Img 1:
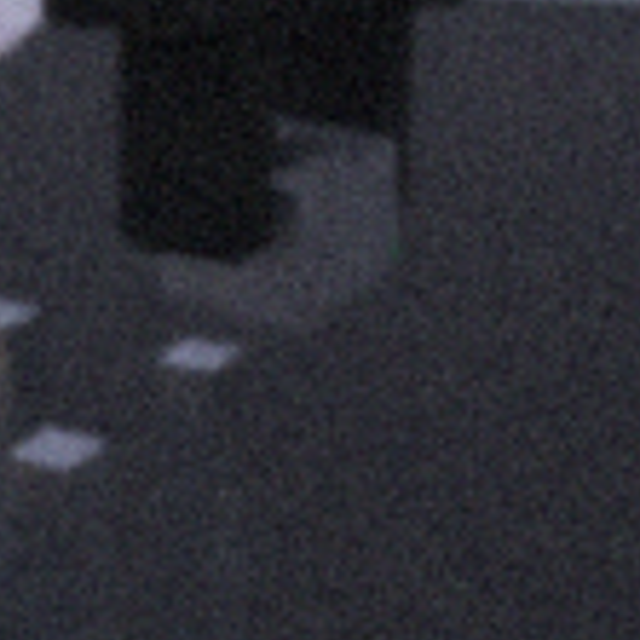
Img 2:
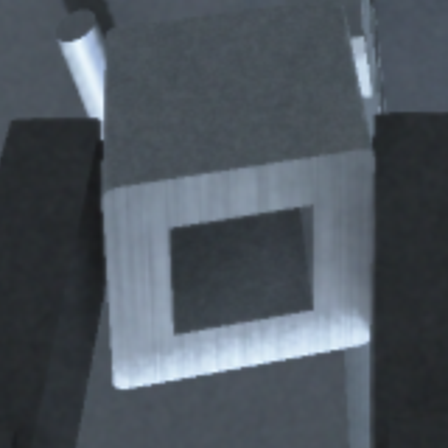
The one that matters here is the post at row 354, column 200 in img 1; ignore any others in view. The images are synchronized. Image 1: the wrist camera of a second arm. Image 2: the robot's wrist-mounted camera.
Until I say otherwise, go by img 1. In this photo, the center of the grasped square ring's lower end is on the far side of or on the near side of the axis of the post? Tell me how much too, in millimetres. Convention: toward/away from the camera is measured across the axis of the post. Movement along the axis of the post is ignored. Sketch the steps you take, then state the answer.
Img 1: leading end at (278, 282), post at (200, 354)
Img 2: leading end at (228, 103), post at (329, 72)
Let g be the gap along the axis, d the offset away from img 1's camera, and s the offset to the right in img 1
s ≈ 9.5 mm
In img 1 it looks 8.7 mm out along the axis: 0.93 g + 0.37 d - 0.01 s = 8.7
In img 2 it looks -9.2 mm across the axis (right is positive): -0.84 d - 0.54 s = -9.2
Solving: g = 7.5 mm, d = 4.8 mm
Final answer: Far side, 4.8 mm
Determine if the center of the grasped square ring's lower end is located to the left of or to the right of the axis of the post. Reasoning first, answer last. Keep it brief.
Leading end at (278, 282), post at (200, 354)
Gap along the axis ≈ 7.5 mm
Pushed straight on, it lands at (278, 339)
Its miss has a component of 77.8 px right
Scale that way ≈ 8.22 px/mm
Offset = 77.8 / 8.22 = 9.5 mm
Final answer: Right
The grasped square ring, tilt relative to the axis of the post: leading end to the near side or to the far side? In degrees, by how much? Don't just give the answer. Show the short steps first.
If it were straight, the grasped square ring would be seen about 71° from end-on
It's seen about 66° from end-on
Its back end leans 71 - 66 = 5° to the near side, so its leading end points to the far side
Final answer: Far side, 5°
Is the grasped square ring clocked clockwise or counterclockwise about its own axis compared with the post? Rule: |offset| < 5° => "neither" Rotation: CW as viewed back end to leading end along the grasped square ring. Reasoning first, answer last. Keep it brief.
Across its leading end, its midline runs from (209, 264) to (352, 301)
Matched to the post, that would run from (204, 267) to (357, 297)
So it's rolled about 7° clockwise
Final answer: Clockwise
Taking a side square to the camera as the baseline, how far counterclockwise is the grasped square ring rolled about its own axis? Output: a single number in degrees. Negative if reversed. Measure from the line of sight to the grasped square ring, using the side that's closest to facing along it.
-35
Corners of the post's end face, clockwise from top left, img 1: (157, 359), (189, 339), (244, 349), (212, 370)
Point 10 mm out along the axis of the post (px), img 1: (199, 275)
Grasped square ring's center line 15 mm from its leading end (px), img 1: (276, 166)
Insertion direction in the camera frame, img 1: [-0.02, 0.92, 0.39]
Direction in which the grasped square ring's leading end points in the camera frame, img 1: [0.01, 0.88, 0.48]
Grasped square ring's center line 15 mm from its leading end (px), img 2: (241, 248)
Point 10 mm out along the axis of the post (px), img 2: (333, 159)
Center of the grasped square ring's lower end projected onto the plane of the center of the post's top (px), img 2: (230, 40)
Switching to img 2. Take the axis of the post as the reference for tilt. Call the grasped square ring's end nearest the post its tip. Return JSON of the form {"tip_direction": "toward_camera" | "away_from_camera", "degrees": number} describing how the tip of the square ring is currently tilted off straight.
{"tip_direction": "away_from_camera", "degrees": 2}
